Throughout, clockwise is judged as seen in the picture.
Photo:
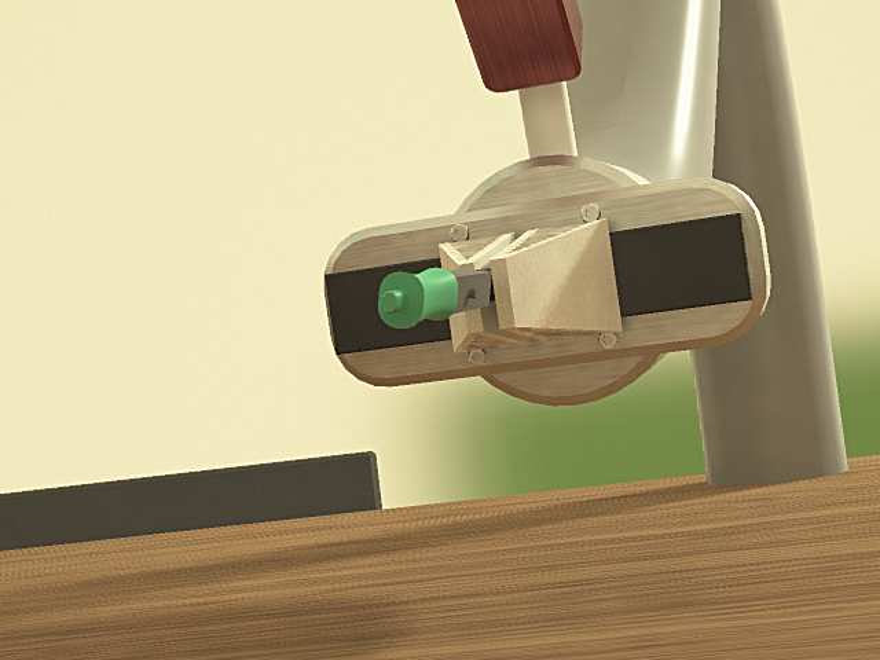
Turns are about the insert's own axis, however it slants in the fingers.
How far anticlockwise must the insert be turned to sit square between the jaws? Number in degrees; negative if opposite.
14
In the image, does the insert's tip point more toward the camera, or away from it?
Toward
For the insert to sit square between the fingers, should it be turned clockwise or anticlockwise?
Anticlockwise
